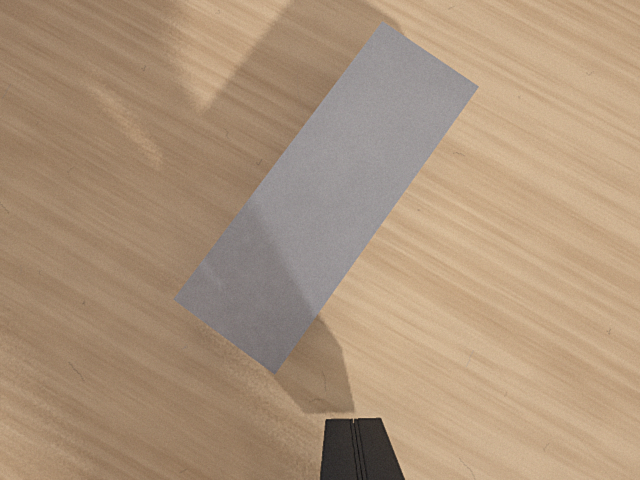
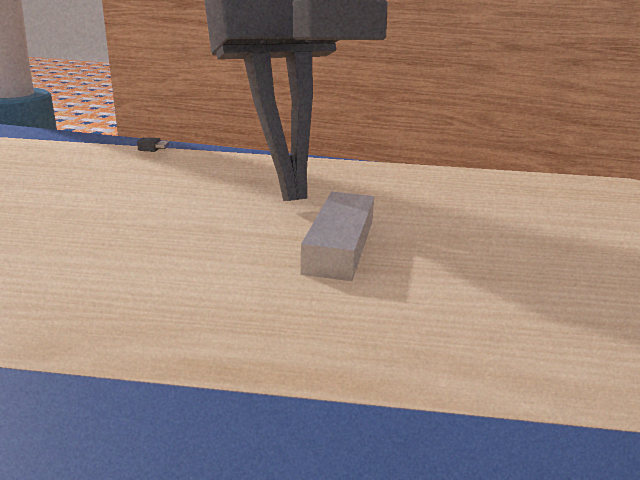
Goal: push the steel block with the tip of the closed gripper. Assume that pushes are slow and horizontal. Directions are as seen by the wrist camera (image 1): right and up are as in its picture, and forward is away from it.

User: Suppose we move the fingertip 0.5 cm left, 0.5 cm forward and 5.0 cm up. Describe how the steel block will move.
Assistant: It slides, and turns clockwise by about 15° (seen from above).

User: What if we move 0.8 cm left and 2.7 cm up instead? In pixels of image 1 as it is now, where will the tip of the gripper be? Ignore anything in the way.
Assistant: (325, 339)

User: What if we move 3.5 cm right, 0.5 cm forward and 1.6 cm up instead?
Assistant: (475, 375)

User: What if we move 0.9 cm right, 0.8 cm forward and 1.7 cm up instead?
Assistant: (381, 365)
